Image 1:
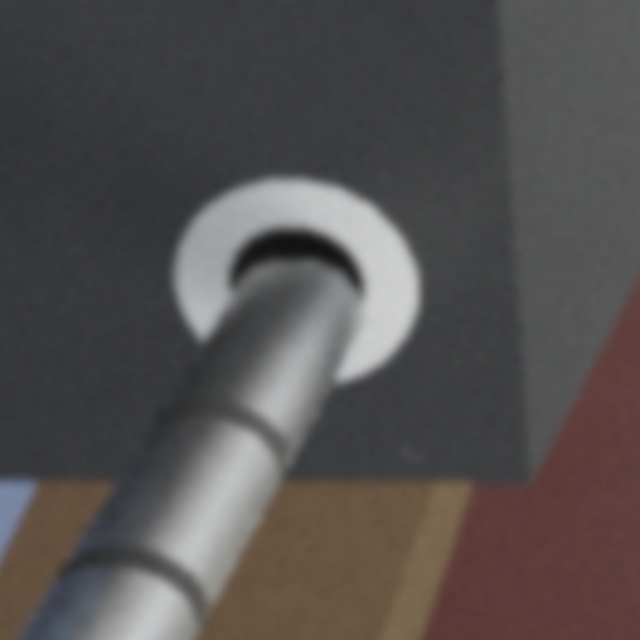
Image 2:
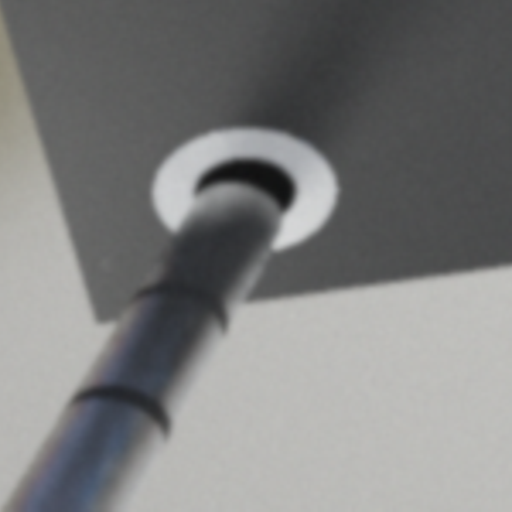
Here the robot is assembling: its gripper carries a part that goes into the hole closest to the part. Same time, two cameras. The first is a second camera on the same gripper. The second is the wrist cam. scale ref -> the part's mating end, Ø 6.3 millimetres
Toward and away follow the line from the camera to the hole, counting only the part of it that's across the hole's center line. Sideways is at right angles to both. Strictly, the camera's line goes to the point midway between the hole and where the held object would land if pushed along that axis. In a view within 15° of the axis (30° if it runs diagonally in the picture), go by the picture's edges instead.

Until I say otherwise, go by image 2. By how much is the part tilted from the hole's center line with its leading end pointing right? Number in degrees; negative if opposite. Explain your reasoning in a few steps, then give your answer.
Leading end at x=243, y=206
10 mm back along its center line: x=172, y=328
If it were straight, that would be at x=201, y=327
The difference has a component of 27.1 px left
At about 16.51 px/mm, that's 27.1 / 16.51 = 1.6 mm
Its rear end leans asin(1.6 / 10) = 9° that way, so its leading end points right
Final answer: 9

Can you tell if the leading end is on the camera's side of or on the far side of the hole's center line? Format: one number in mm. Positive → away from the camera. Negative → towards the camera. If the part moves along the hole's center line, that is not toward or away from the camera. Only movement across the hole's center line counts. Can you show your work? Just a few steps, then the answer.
Image 2: leading end at x=243, y=206, hole at x=246, y=192
Image 1: leading end at x=308, y=293, hole at x=297, y=283
Let g be the gap along the axis, d the offset away from image 2's camera, and s the offset to the right in image 2
s ≈ 0.2 mm
In image 2 it looks 0.9 mm out along the axis: 0.73 g + 0.68 d = 0.9
In image 1 it looks 0.8 mm across the axis (right is positive): 0.98 d - 0.21 s = 0.8
Solving: g = 0.4 mm, d = 0.9 mm
Final answer: 0.9
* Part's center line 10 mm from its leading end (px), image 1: x=207, y=466
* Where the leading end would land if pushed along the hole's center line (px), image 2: x=245, y=200
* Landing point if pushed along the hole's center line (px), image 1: x=314, y=286
